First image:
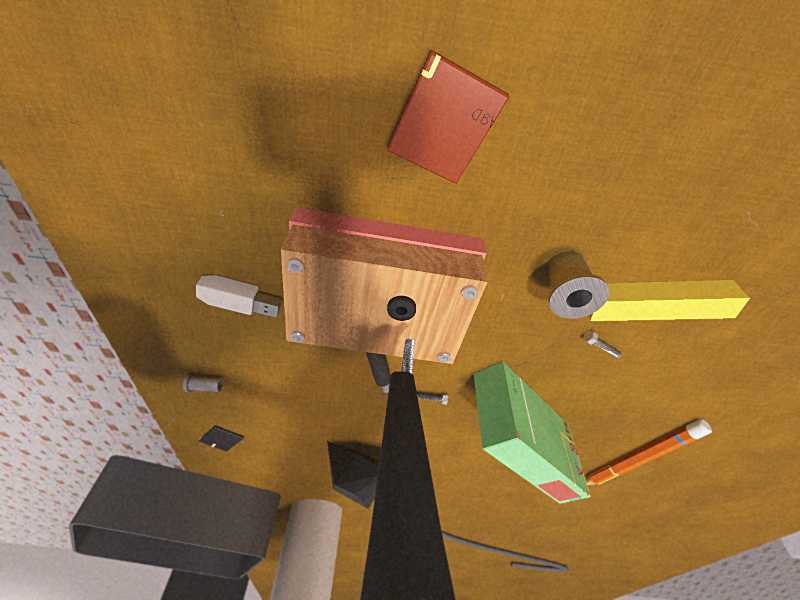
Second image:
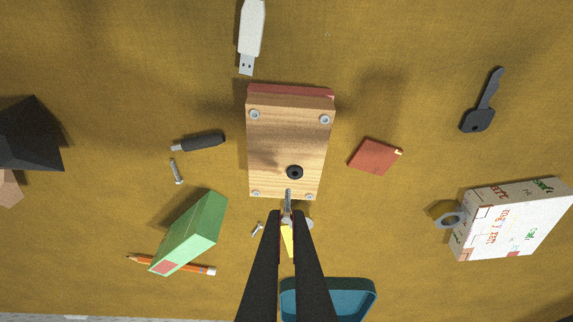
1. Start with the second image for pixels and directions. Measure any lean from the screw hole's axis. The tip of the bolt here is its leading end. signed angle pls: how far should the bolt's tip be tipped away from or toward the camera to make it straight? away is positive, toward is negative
-4°
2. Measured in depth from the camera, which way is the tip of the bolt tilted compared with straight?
Away from the camera
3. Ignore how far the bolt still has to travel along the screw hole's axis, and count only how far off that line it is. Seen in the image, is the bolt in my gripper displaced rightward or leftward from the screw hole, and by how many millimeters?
Leftward, 4.5 mm
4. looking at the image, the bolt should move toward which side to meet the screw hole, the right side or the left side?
the right side
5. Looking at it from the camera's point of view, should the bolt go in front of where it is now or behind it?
front
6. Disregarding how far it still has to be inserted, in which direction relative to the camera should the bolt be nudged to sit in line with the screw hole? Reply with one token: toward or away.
toward
